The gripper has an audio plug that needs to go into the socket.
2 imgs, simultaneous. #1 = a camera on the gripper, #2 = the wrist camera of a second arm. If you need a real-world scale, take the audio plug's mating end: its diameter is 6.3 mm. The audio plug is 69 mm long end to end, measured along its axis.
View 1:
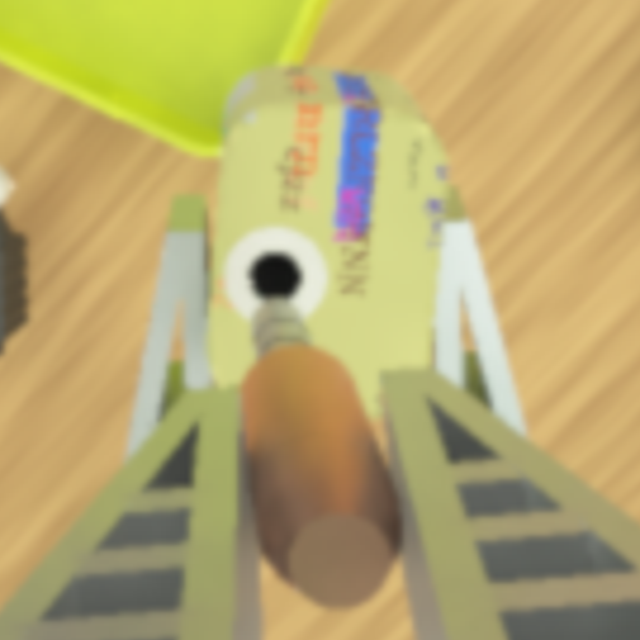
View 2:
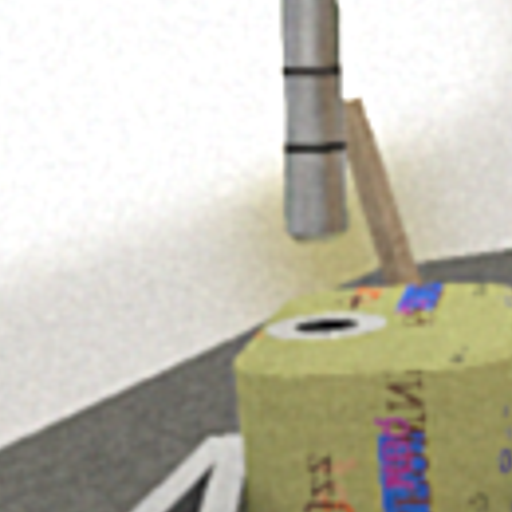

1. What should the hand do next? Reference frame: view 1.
Swing the audio plug's rear end 3 deg to the left, pivoting on its tip. Shift the audio plug 3.1 mm toward the top of the picture. Then guide it straight in.

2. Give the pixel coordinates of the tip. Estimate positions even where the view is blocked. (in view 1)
(276, 323)

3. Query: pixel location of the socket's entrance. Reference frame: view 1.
(275, 277)

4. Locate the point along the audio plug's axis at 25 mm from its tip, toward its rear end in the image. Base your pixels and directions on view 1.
(293, 388)

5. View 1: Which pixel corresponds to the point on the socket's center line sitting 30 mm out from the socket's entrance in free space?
(279, 348)

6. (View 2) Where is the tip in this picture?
(316, 239)

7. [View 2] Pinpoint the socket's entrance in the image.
(326, 326)

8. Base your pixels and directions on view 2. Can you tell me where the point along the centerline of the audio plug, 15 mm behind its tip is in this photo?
(312, 91)

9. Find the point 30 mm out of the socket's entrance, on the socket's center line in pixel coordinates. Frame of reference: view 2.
(301, 36)

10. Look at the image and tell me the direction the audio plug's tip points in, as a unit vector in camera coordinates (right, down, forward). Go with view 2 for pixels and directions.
[0.04, 0.99, 0.11]

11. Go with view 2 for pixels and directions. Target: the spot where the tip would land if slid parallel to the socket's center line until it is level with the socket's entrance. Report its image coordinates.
(324, 332)

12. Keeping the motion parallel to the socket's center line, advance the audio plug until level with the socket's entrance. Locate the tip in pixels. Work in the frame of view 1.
(275, 301)

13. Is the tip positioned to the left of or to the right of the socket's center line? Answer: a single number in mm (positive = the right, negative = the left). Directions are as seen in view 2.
-0.2

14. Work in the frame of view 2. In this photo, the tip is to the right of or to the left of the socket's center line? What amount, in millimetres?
0.2 mm left

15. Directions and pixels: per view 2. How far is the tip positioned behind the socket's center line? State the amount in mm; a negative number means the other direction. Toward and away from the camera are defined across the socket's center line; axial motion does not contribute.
-3.1

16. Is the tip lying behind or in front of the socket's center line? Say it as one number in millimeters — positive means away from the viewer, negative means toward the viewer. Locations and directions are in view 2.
-3.1
